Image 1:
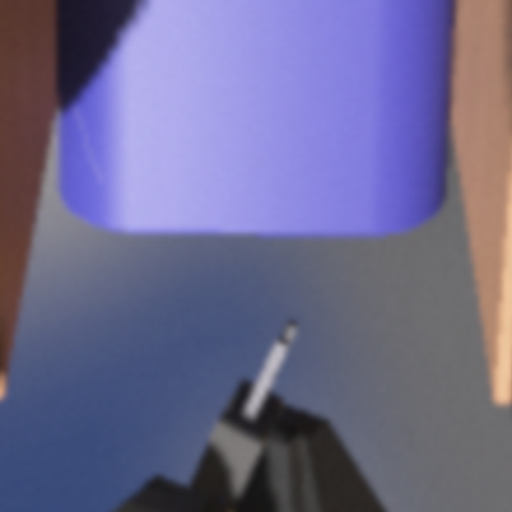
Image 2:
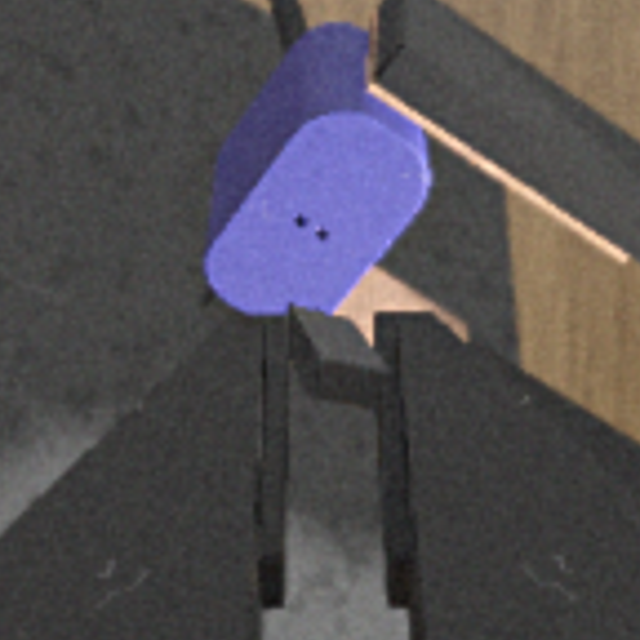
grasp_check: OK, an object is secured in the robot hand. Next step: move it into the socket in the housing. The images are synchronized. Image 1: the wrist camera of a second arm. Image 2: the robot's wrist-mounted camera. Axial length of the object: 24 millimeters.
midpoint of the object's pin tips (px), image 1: [288, 332]
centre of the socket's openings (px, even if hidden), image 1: [259, 175]
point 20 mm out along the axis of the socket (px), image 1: [255, 421]
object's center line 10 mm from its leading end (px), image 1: [237, 441]
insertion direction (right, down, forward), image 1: [0.02, -0.95, -0.32]
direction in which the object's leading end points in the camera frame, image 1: [0.36, -0.87, -0.33]
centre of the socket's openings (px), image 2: [310, 228]
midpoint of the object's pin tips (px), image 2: [303, 309]
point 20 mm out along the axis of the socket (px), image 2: [309, 336]
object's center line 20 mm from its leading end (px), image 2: [340, 369]
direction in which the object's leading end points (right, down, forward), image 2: [-0.17, -0.28, 0.95]
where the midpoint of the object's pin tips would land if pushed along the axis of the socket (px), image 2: [305, 247]
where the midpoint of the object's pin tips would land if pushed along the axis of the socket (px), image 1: [291, 181]
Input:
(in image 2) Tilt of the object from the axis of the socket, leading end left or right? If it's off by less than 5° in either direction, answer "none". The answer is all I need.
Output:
left
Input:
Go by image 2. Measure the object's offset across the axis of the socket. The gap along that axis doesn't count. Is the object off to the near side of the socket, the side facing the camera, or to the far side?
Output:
far
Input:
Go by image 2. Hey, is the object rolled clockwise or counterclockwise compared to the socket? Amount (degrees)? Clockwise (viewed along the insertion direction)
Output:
Can't tell exactly from this view: probably between 1° clockwise and 32° counterclockwise. A closer look or another angle would help.
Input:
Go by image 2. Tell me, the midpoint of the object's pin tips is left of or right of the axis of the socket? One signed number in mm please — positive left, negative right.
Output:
0.5
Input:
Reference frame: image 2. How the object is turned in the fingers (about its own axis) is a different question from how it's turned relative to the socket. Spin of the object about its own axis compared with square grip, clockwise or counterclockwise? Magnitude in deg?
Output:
Can't tell exactly from this view: somewhere between 37° clockwise and 4° clockwise. A closer look or another angle would help.
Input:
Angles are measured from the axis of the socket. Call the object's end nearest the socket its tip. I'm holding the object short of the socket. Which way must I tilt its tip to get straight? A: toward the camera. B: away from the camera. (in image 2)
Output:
A
